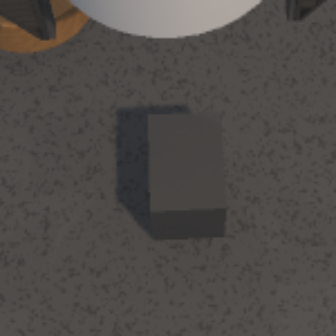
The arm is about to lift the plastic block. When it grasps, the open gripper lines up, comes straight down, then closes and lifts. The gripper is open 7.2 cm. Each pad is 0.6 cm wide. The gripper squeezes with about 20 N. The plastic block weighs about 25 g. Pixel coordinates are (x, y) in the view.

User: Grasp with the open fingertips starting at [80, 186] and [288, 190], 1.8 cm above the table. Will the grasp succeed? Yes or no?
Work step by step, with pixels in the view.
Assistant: Way in: clear.
The fingers overlap it by 1.3 cm from their tips.
Width at the pads: 2.4 cm
Once gripped, the pads press on it head-on.
Weight: about 25 g
Center of mass: [186, 176], 0.5 cm horizontally from the middle of where it's gripped
The pads can hold that.
Answer: Yes
